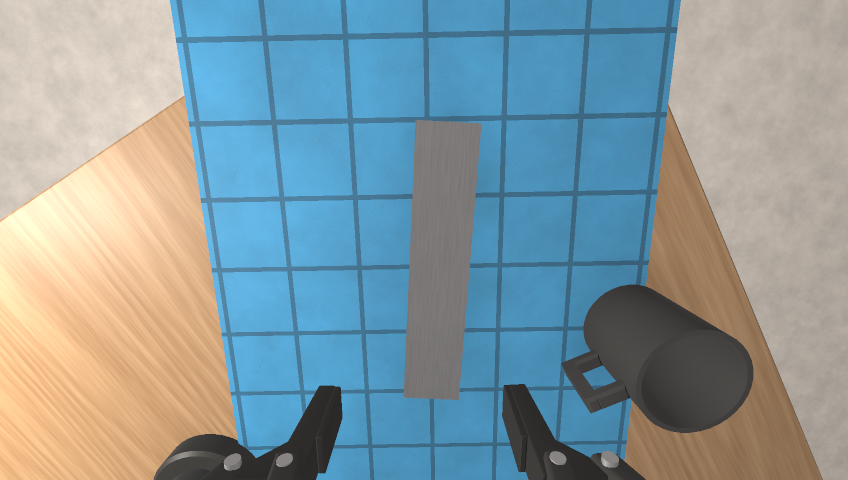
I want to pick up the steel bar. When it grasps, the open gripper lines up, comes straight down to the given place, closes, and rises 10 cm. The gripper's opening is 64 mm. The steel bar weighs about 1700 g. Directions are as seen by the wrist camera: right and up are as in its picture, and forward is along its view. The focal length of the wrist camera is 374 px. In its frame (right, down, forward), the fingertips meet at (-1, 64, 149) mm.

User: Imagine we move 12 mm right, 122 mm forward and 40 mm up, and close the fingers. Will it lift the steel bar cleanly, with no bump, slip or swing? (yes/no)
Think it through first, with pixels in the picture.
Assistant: Open fingertips: (396, 273) and (484, 272)
Their height above the table: 26 mm
Way in: clear.
Between the pads: nothing. They close 2 mm short of it.
Answer: no
